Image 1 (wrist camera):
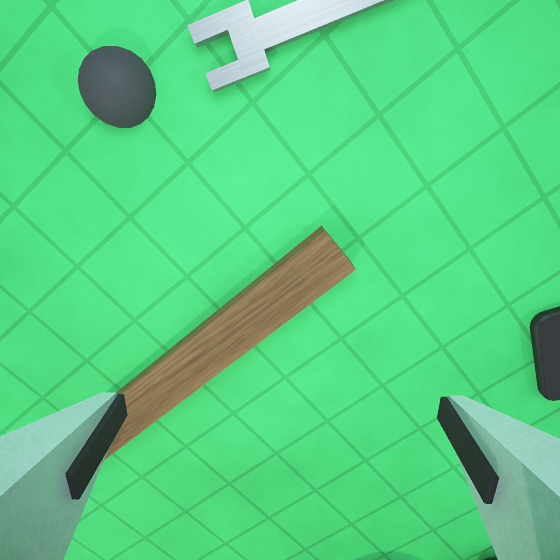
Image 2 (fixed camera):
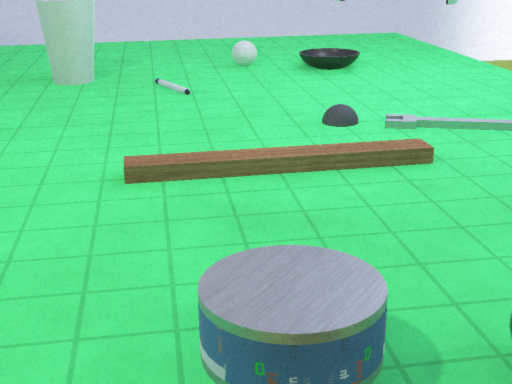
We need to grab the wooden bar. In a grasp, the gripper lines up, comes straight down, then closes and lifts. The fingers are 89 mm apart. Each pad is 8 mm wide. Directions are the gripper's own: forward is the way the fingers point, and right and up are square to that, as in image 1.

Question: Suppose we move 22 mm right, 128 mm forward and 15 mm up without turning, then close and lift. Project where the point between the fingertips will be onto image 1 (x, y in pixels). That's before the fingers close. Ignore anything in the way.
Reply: (320, 242)

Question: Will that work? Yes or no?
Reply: No
